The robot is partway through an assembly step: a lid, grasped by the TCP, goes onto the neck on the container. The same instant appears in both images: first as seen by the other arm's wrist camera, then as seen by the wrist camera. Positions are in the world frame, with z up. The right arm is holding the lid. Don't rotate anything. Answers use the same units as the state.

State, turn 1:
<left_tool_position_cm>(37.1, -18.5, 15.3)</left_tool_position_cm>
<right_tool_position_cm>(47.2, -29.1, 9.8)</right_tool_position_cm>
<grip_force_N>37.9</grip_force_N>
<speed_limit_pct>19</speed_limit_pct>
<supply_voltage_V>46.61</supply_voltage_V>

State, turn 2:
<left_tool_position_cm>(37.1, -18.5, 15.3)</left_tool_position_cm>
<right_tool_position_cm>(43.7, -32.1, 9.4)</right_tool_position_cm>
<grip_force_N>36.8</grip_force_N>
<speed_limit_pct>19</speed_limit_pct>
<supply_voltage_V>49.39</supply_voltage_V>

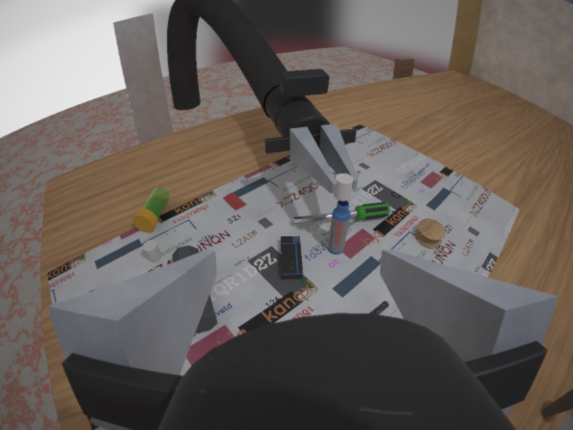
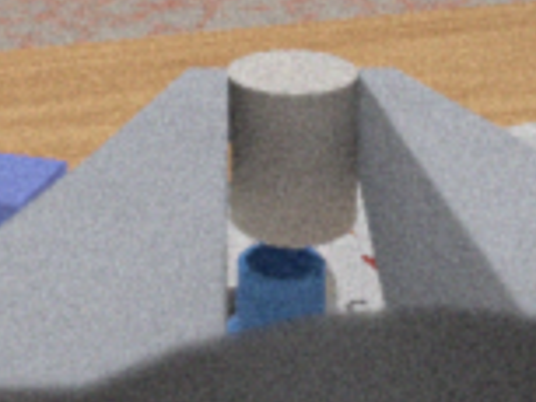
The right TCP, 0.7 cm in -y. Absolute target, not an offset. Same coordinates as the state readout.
(43.7, -32.8, 9.4)
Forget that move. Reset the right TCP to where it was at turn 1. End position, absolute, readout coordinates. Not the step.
(47.2, -29.1, 9.8)
